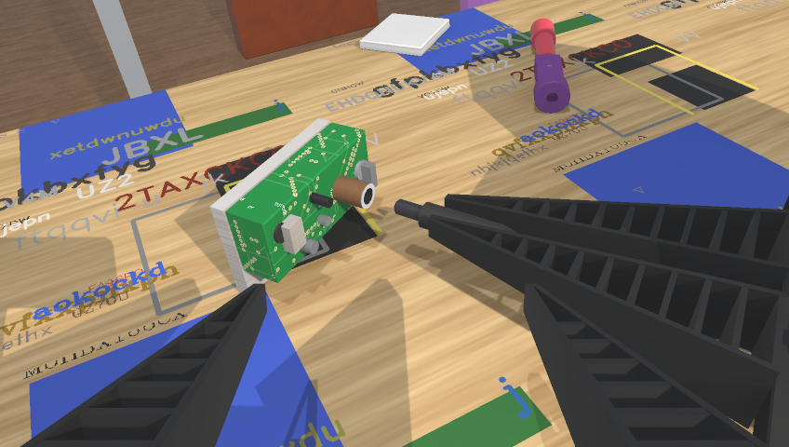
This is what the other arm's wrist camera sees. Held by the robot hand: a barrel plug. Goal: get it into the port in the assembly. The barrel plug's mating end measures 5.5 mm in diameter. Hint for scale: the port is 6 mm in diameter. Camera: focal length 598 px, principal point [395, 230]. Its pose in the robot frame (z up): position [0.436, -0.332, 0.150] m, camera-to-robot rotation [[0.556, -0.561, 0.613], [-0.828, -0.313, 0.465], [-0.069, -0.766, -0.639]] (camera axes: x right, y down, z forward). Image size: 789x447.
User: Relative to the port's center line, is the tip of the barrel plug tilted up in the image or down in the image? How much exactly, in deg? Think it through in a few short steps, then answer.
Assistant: Tip at [396, 205]
10 mm back along its center line: [422, 213]
If it were straight, that would be at [422, 213]
The difference has a component of 0.7 px down in the image
At about 2.97 px/mm, that's 0.7 / 2.97 = 0.2 mm
Its back end leans asin(0.2 / 10) = 1° that way, so its tip points up in the image
So: Up, 1°
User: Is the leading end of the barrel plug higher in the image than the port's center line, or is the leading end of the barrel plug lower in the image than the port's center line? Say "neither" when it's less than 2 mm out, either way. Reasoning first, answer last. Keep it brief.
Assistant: Tip at [396, 205], port at [368, 196]
Gap along the axis ≈ 10.7 mm
Pushed straight in, it lands at [370, 198]
Its miss has a component of 1.4 px down in the image
Scale that way ≈ 2.86 px/mm
Offset = 1.4 / 2.86 = 0.5 mm
So: neither
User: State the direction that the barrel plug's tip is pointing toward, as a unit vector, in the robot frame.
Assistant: [-0.05, 1.00, 0.00]
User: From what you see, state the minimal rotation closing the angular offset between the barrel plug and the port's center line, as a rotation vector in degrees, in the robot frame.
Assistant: [0, 0, 2]
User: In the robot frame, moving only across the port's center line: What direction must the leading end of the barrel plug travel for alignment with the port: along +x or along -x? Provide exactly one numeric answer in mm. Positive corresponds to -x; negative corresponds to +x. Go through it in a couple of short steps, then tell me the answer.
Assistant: Move down in the image ≈ -0.5 mm, along [-0.67, -0.05, -0.74]
Move farther from the camera ≈ -1.9 mm, along [0.74, 0.06, -0.67]
x: -0.5 × -0.67 + -1.9 × 0.74 = -1.1 mm
So: 1.1
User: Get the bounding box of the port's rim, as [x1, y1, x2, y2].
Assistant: [363, 187, 372, 204]
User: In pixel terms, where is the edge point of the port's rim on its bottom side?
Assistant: [365, 204]
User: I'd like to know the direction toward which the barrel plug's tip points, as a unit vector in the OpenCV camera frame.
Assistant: [-0.85, -0.29, 0.44]
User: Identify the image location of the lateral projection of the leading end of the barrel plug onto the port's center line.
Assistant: [394, 203]
